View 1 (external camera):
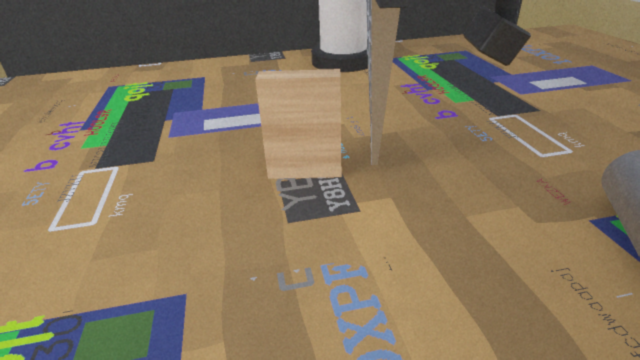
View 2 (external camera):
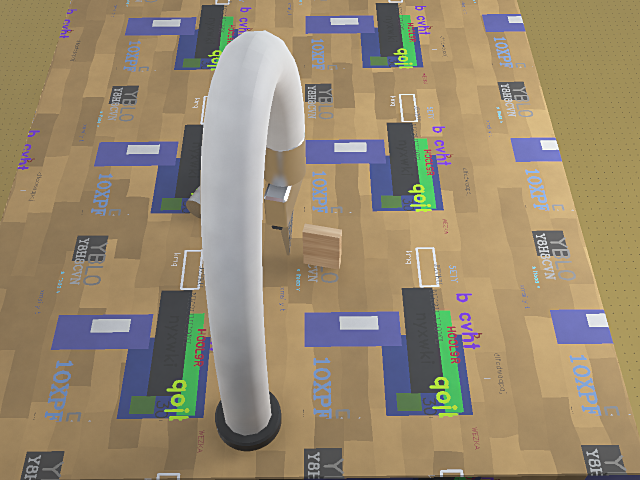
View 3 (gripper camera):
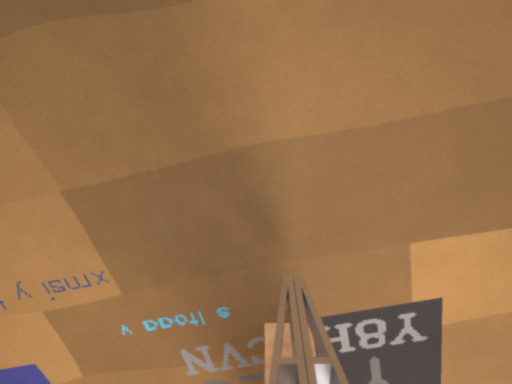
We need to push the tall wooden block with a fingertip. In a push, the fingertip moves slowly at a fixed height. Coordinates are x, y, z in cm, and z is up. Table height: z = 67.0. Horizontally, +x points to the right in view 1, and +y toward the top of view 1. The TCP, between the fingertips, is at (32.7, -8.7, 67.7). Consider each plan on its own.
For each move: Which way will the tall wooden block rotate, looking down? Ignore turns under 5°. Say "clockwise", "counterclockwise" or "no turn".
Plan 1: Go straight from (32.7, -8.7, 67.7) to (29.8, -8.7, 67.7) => no turn
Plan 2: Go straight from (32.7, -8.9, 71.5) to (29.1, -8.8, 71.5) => no turn
